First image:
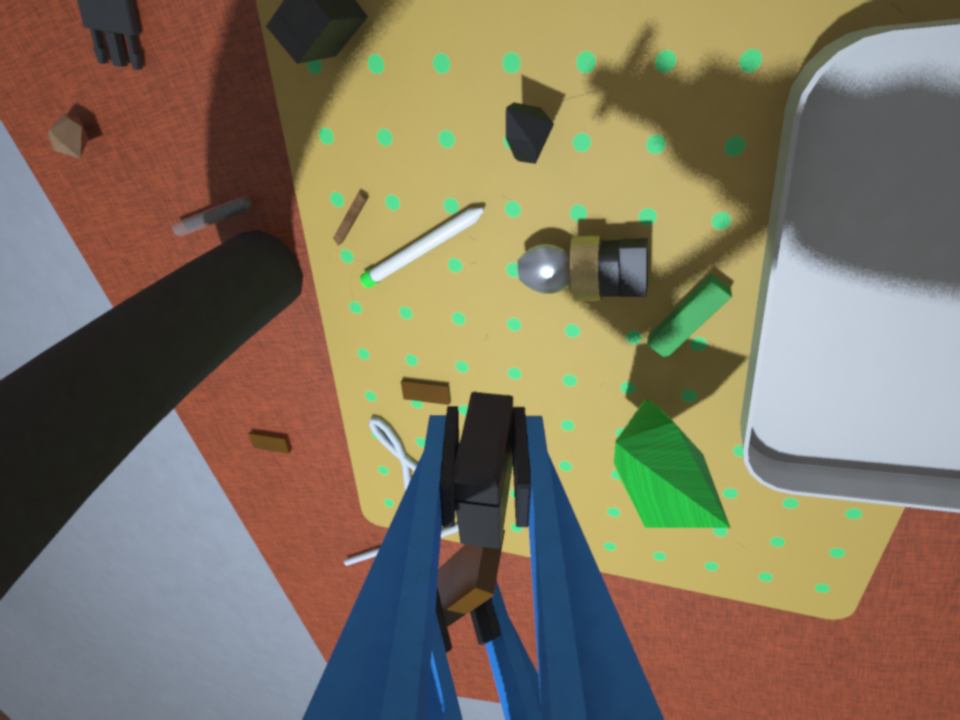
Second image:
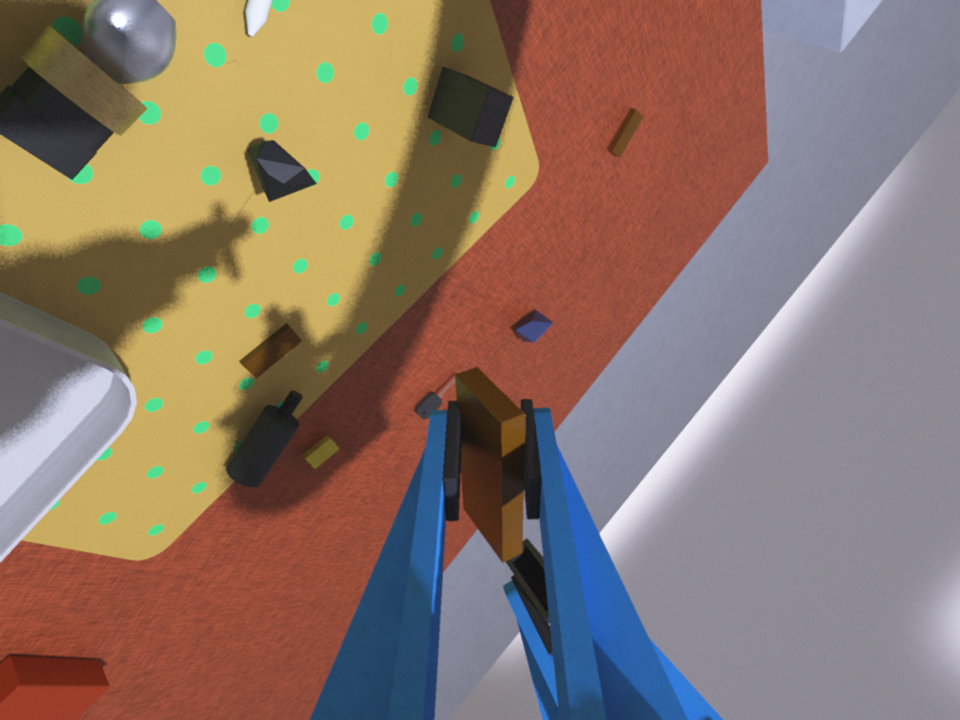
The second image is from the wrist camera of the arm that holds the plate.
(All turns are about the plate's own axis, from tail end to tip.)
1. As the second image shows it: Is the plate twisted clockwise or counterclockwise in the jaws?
Counterclockwise

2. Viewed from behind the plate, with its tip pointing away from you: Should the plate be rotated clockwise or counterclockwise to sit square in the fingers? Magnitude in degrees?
30 degrees clockwise
